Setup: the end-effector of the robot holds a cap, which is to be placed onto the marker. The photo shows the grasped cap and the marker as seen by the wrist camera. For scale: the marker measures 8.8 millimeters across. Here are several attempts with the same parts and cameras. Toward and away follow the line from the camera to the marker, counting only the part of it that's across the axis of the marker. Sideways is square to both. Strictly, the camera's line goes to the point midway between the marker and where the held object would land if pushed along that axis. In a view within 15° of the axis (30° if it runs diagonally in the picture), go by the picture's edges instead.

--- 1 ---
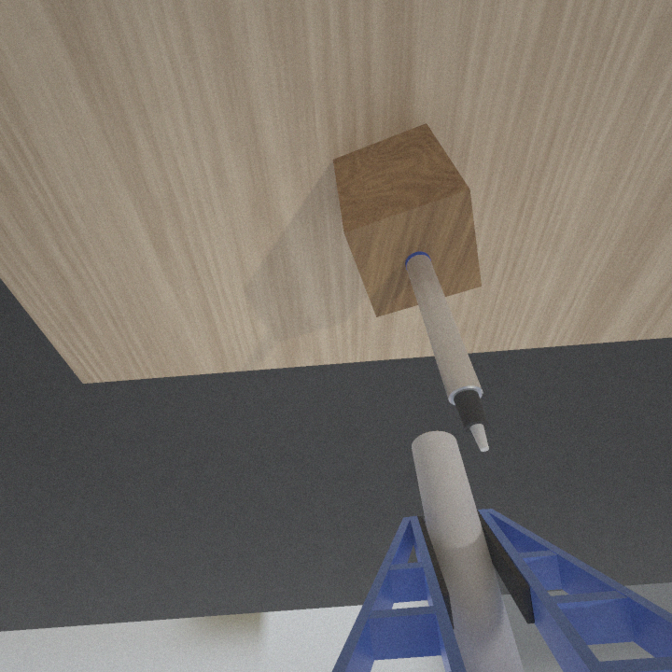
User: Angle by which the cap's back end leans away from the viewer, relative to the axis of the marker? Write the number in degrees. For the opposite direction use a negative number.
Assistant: -6.2

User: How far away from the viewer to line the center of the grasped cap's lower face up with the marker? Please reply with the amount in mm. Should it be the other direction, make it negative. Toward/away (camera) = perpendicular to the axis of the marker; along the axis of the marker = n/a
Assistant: 16.3

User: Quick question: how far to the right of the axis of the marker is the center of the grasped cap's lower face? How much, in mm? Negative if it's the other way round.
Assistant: -13.9

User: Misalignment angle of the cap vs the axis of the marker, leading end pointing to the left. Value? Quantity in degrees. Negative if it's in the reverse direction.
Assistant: -0.7

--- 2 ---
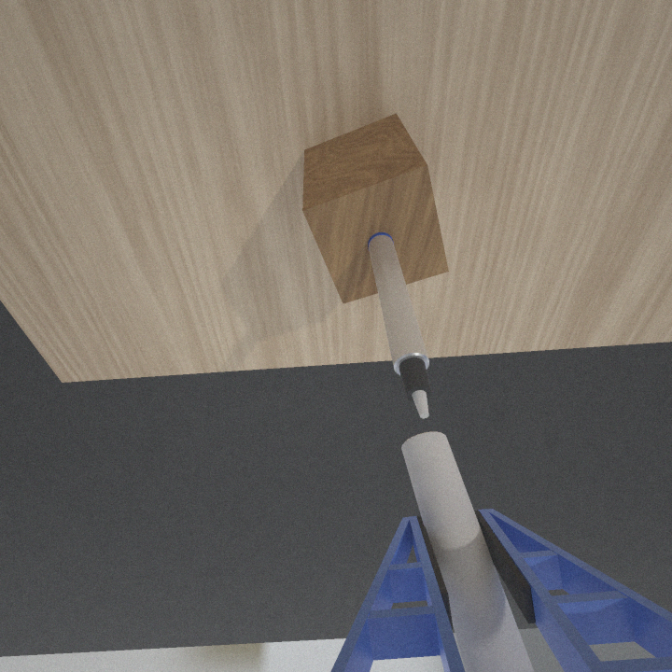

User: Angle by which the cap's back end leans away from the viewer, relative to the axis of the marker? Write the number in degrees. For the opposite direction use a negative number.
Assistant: 9.2

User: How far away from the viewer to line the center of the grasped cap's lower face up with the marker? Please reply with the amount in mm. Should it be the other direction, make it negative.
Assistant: -0.3

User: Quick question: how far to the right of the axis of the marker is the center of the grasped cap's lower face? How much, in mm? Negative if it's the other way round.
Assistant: -2.1

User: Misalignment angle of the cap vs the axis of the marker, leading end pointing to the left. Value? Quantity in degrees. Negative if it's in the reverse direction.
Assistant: 4.5

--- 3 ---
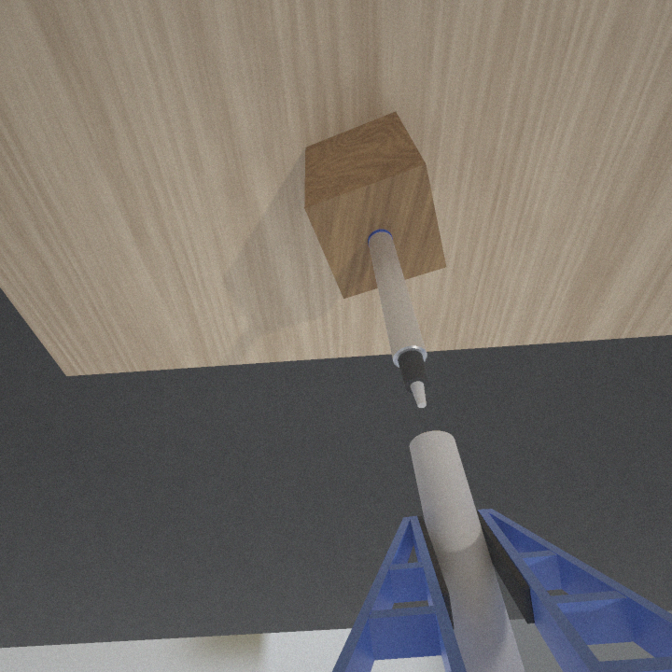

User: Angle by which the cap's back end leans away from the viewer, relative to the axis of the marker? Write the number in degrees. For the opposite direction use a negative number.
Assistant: -0.1

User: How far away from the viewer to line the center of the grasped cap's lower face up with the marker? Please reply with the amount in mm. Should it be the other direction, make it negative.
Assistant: 0.0

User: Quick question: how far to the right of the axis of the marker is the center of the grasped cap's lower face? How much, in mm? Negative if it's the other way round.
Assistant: 0.0

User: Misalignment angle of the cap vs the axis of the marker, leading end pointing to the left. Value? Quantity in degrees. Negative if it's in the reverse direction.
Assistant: -0.1

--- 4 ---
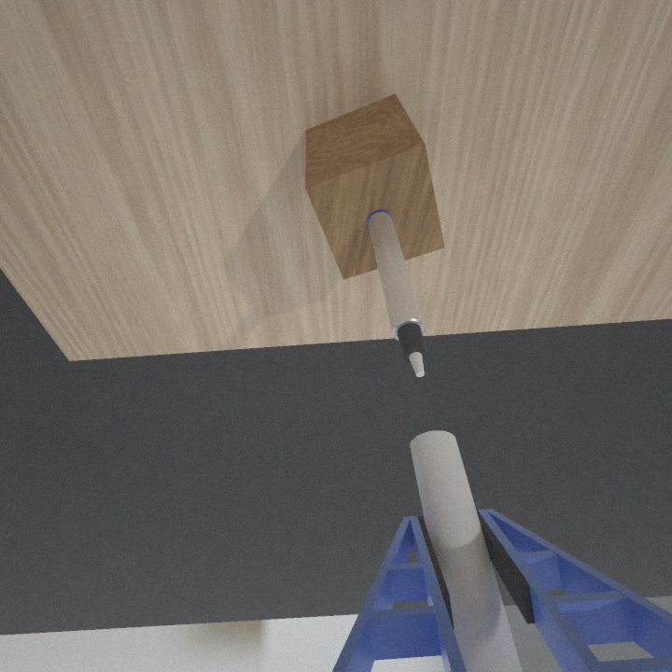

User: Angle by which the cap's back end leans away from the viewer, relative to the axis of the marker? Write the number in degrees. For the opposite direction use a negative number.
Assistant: 2.6

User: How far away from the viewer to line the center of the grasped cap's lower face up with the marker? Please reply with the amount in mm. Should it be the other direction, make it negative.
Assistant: -1.2

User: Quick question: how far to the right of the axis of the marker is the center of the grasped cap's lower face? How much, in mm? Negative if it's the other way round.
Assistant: -1.5

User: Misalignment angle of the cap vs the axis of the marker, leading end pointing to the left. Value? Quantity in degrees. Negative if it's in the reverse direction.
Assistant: -0.7

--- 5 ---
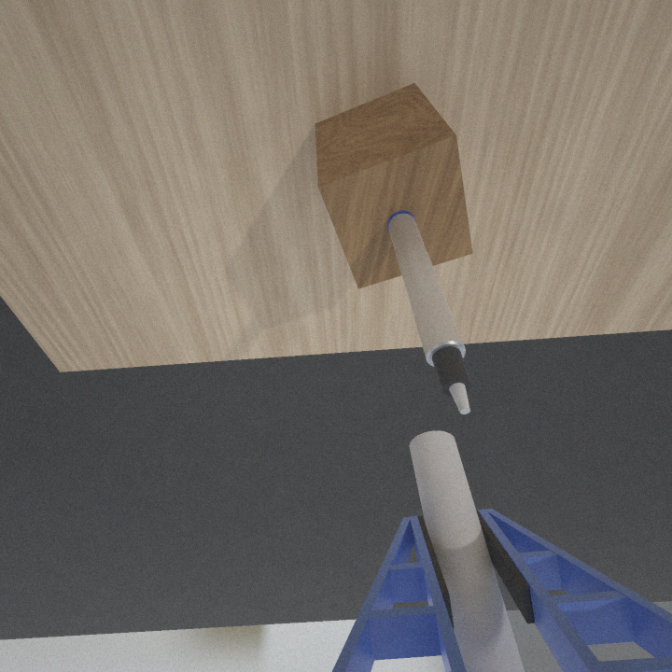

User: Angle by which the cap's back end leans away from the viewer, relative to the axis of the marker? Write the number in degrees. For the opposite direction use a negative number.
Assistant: 0.0

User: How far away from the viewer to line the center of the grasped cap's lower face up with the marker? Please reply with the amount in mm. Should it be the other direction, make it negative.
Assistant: -10.7

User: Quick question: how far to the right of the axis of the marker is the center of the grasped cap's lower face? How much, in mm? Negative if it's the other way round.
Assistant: -11.1

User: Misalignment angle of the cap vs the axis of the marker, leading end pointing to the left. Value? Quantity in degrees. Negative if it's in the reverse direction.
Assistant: 0.0

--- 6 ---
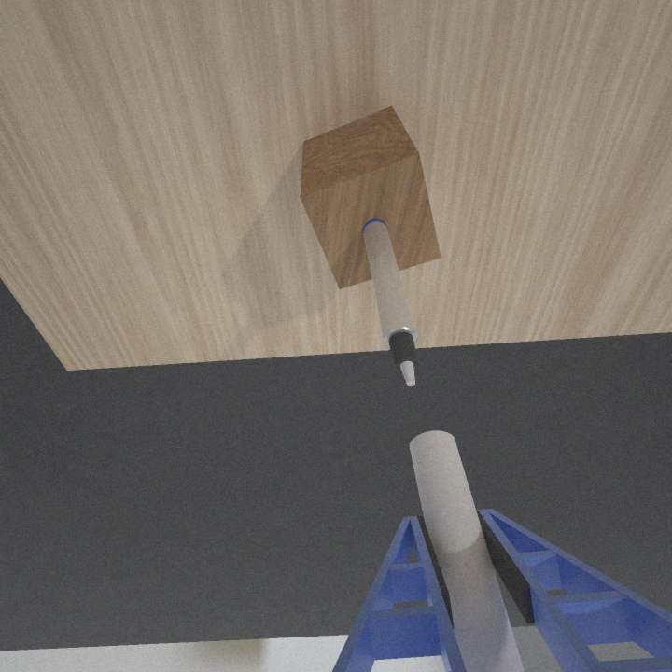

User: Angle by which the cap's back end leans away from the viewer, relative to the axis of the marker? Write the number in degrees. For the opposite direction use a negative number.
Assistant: 1.7

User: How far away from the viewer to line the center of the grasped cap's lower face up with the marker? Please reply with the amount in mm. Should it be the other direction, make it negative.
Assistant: -4.1

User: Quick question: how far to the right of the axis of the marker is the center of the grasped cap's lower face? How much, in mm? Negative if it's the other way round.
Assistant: 1.8

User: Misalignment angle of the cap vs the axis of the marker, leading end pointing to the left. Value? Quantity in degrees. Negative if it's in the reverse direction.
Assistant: 0.1

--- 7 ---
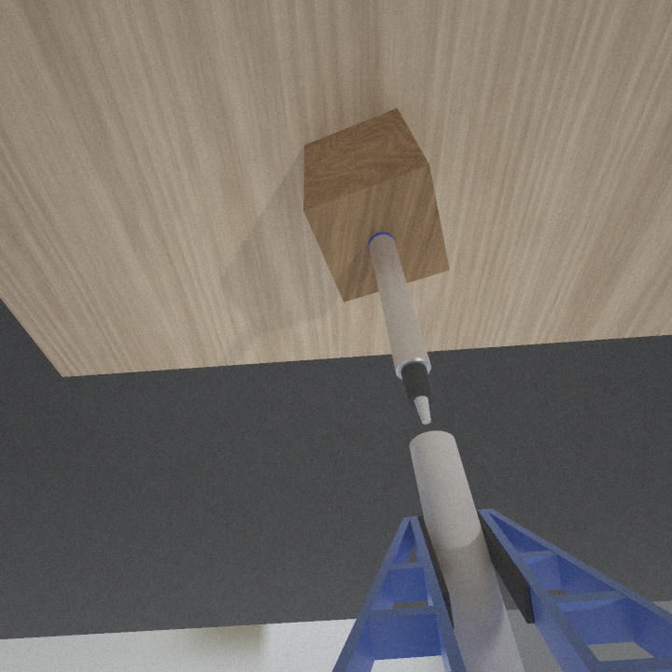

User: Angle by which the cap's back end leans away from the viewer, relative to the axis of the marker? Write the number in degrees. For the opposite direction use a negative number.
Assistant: 0.0

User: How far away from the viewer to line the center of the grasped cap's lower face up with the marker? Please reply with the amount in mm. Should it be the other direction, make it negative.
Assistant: 0.0

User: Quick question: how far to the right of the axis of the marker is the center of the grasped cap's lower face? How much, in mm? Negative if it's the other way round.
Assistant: 0.0

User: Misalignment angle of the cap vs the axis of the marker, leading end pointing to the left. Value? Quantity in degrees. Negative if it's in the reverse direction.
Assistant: 0.0

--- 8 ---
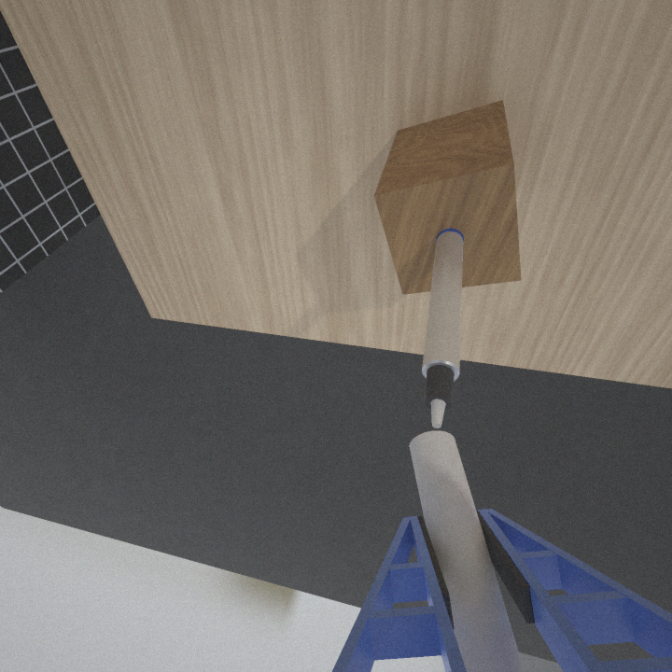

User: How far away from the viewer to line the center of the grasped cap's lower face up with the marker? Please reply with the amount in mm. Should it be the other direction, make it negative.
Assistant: -1.7

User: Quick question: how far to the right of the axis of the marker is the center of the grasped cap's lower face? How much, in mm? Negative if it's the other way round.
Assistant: -1.0

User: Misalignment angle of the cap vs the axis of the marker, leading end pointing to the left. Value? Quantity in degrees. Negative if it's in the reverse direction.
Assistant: 16.3
